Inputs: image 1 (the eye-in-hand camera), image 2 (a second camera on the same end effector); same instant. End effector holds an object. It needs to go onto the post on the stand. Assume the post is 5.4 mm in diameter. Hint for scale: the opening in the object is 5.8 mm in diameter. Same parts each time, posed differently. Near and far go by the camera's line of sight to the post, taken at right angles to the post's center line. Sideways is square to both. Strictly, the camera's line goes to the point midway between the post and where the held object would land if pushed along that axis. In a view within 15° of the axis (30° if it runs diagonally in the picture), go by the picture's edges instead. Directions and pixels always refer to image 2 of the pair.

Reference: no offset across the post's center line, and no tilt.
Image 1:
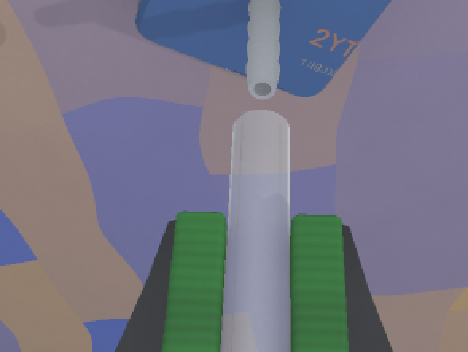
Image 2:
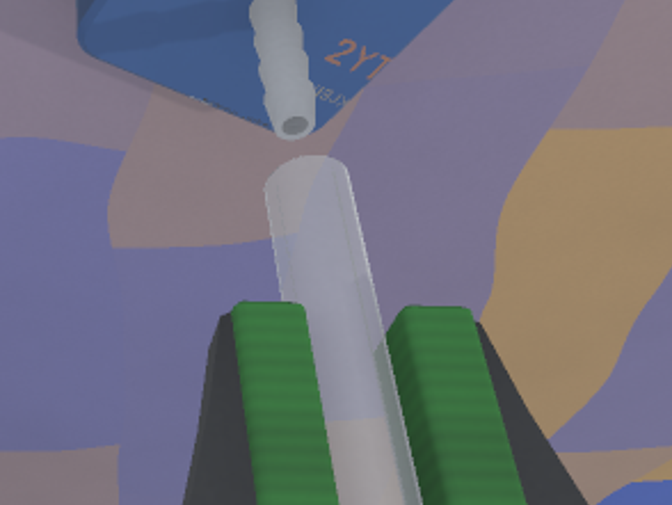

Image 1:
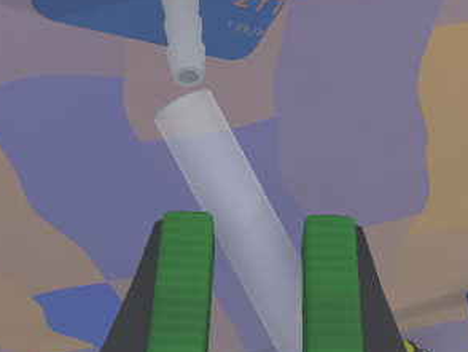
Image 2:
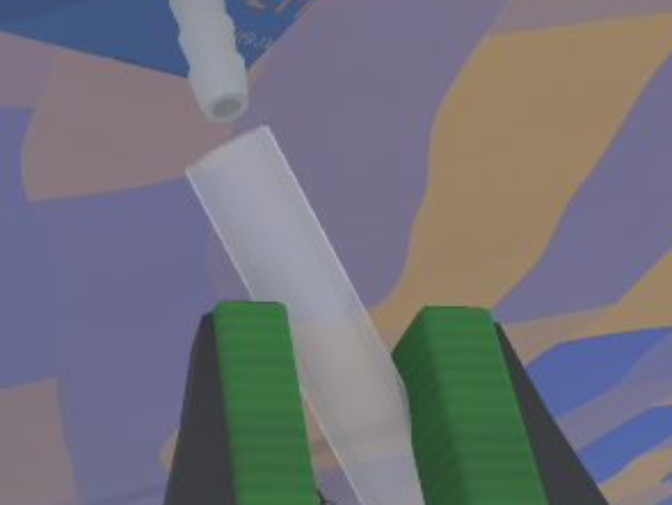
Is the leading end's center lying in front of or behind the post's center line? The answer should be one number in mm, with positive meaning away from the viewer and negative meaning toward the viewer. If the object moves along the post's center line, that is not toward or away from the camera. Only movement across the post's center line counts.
-0.9
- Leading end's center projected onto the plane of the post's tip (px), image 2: (213, 106)

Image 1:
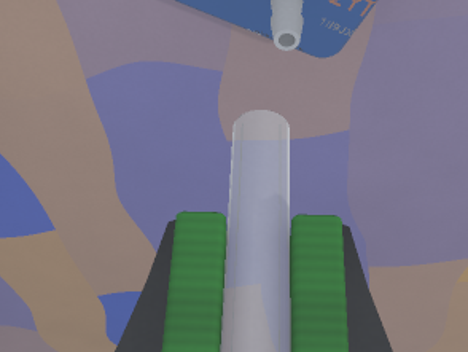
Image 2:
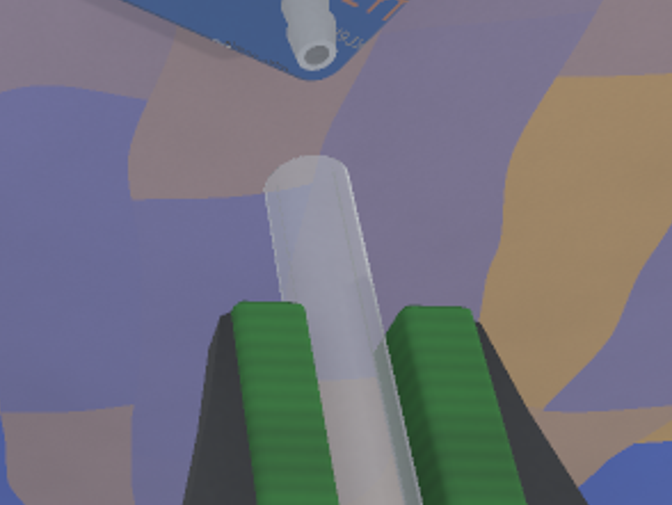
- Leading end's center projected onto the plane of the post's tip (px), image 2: (282, 59)

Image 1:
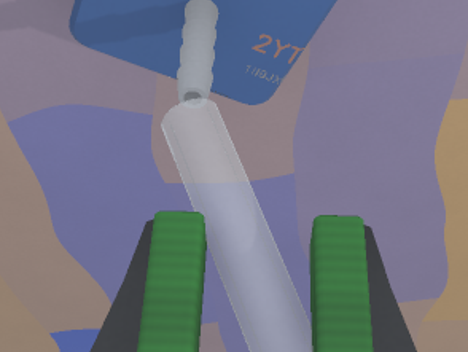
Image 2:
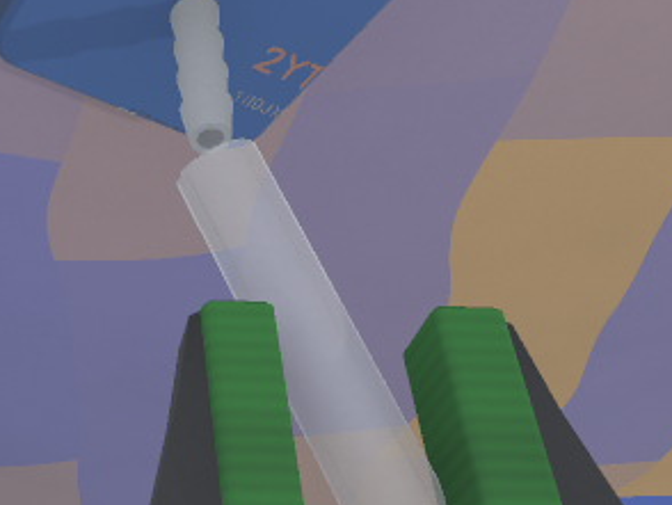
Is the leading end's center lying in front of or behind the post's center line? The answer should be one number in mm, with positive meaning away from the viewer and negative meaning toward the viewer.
-1.1
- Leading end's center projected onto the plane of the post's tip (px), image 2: (210, 130)
